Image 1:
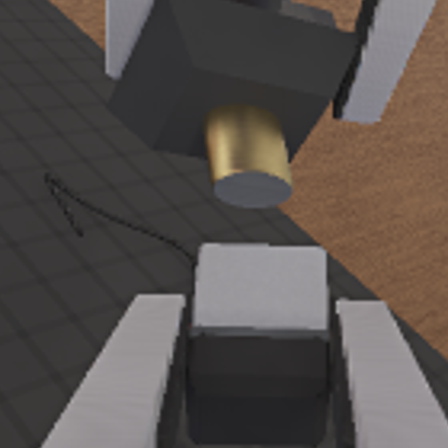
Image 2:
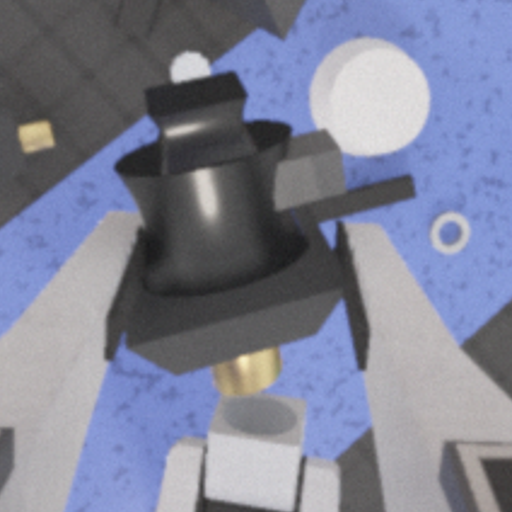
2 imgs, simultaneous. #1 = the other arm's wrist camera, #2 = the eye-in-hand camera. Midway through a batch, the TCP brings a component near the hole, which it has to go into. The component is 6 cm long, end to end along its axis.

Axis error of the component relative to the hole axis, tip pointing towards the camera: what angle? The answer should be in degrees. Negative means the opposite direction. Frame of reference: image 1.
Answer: -10.3
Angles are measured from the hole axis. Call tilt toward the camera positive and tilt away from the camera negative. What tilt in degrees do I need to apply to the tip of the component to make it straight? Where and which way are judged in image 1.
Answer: +10.3°
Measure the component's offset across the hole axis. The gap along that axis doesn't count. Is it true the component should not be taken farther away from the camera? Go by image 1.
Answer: No
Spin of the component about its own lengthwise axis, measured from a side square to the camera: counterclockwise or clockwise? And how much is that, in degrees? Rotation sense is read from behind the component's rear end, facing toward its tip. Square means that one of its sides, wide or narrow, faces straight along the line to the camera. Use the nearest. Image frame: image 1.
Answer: Counterclockwise, 30.0°
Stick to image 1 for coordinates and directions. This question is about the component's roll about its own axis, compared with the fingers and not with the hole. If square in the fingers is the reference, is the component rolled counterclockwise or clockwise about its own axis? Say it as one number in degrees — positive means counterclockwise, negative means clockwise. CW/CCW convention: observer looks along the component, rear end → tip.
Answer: 13.0
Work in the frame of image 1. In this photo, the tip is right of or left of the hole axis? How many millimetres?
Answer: Left, 1.9 mm
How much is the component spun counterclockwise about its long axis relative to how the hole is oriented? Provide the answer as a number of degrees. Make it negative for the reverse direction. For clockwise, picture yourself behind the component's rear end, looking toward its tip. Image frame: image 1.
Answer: 22.3
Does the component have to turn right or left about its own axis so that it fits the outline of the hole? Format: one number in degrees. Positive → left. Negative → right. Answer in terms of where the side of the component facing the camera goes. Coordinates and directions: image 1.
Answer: 22.3
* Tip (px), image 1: (253, 190)
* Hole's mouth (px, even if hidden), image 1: (261, 278)
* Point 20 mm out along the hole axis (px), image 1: (264, 190)
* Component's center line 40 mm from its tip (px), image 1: (225, 23)
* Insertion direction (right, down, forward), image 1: [0.00, 0.58, -0.81]
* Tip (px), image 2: (248, 376)
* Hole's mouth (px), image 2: (259, 415)
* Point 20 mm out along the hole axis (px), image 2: (265, 328)
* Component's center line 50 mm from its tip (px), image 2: (205, 149)
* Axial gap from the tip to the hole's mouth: 13.3 mm
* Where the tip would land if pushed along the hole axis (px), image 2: (244, 434)
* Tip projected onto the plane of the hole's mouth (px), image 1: (250, 250)
